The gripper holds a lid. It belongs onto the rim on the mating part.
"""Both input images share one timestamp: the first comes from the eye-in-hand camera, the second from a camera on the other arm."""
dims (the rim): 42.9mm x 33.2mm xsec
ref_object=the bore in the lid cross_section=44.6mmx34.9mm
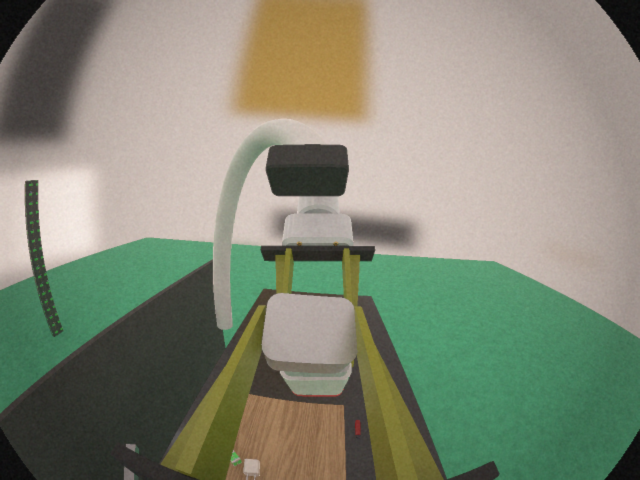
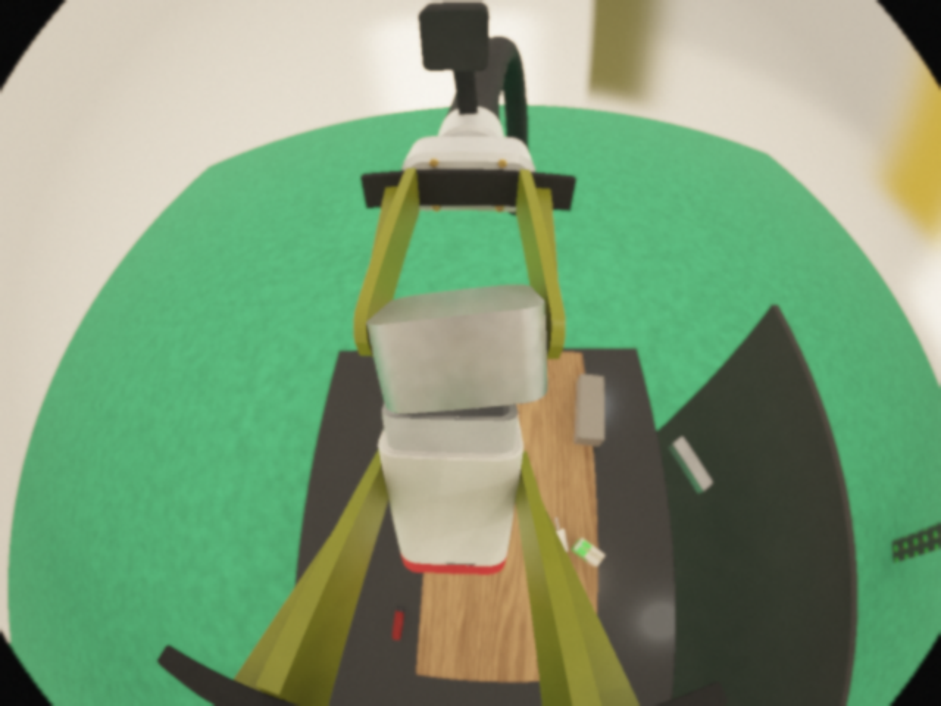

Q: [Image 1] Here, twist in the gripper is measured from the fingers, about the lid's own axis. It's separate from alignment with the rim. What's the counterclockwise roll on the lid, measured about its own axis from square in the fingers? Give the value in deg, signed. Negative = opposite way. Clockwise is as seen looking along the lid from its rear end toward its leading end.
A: 0
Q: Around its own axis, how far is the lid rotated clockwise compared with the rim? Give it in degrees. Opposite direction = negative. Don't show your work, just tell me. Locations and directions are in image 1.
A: 0
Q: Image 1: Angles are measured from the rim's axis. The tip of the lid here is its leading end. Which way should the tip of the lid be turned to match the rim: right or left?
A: Right
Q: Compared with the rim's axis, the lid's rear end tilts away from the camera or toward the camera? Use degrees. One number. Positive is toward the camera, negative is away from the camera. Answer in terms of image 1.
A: 4
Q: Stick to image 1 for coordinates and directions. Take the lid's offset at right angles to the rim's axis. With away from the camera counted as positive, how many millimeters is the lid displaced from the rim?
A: 2.1 mm
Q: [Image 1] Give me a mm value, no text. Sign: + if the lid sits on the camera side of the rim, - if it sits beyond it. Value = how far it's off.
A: -2.1
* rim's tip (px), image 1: (315, 348)
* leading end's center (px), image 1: (307, 342)
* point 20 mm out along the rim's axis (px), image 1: (314, 336)
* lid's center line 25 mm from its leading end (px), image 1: (310, 328)
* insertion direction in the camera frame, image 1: [0.00, 0.72, 0.69]
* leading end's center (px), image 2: (466, 379)
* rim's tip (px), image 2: (451, 392)
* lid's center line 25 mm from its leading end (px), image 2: (456, 305)
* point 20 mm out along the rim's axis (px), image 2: (451, 337)
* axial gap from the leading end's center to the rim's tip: 5.8 mm
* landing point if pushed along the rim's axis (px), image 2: (466, 394)
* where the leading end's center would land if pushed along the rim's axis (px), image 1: (307, 345)
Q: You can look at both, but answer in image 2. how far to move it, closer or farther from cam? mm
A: farther, 1.8 mm
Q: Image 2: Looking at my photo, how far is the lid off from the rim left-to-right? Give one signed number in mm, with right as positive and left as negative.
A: +4.9 mm
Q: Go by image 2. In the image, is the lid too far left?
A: No
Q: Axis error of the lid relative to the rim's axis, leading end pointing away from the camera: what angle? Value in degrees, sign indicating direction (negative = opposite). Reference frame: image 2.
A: -4
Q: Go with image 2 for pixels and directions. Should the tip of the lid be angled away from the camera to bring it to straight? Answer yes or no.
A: yes
